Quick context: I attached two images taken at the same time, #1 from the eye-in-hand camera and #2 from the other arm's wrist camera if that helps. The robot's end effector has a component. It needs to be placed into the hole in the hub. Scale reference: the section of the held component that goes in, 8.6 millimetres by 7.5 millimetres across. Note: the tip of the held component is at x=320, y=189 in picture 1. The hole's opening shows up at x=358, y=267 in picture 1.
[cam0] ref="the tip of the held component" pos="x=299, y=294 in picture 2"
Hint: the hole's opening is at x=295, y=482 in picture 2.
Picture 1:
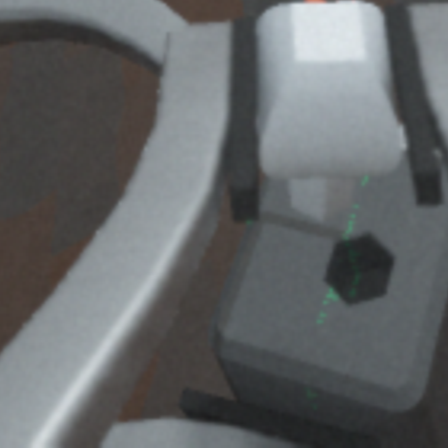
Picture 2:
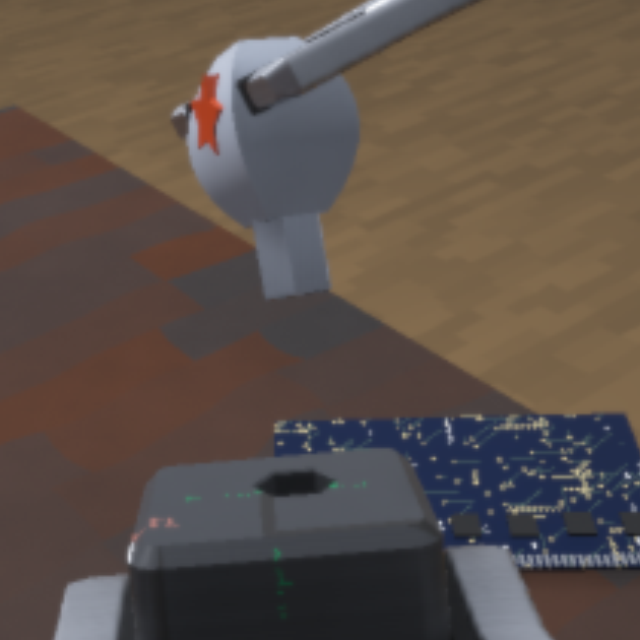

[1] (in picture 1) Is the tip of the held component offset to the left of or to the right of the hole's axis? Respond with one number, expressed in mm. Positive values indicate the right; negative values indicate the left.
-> -1.4

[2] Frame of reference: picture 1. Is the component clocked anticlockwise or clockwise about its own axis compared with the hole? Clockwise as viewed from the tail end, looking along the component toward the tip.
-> Anticlockwise

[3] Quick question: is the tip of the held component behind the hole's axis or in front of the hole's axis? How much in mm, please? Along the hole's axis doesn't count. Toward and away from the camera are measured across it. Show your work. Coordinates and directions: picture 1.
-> Picture 1: tip at x=320, y=189, hole at x=358, y=267
Picture 2: tip at x=299, y=294, hole at x=295, y=482
Let g be the gap along the axis, d the offset away from picture 1's camera, and s the offset to the right in picture 1
s ≈ -1.4 mm
In picture 1 it looks 9.2 mm out along the axis: 0.49 g + 0.87 d + 0.01 s = 9.2
In picture 2 it looks 20.8 mm out along the axis: 0.95 g - 0.2 d + 0.26 s = 20.8
Solving: g = 21.9 mm, d = -1.7 mm
So: 1.7 mm in front

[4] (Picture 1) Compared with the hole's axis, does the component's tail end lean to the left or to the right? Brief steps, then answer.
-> Tip at x=320, y=189
20 mm back along its center line: x=325, y=86
If it were straight, that would be at x=286, y=88
The difference has a component of 37.6 px to the right
At about 8.95 px/mm, that's 37.6 / 8.95 = 4.2 mm
Its tail end leans asin(4.2 / 20) = 12° that way, so its tip points to the left
So: Right

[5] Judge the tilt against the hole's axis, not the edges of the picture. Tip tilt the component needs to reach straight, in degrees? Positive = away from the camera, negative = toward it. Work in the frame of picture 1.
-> -4°

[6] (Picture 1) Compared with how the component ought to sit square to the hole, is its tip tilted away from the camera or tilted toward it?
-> Away from the camera
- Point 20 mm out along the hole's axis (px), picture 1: x=329, y=180
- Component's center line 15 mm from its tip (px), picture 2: x=277, y=168
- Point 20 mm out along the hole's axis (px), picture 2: x=280, y=313
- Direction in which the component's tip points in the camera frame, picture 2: [0.16, 0.98, -0.13]
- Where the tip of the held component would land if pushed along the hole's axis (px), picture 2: x=316, y=480
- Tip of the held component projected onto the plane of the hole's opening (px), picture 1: x=353, y=285

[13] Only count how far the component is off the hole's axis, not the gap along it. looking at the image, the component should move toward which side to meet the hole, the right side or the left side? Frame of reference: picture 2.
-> the left side

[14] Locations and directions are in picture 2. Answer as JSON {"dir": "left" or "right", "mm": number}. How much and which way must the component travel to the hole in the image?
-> {"dir": "left", "mm": 2.4}
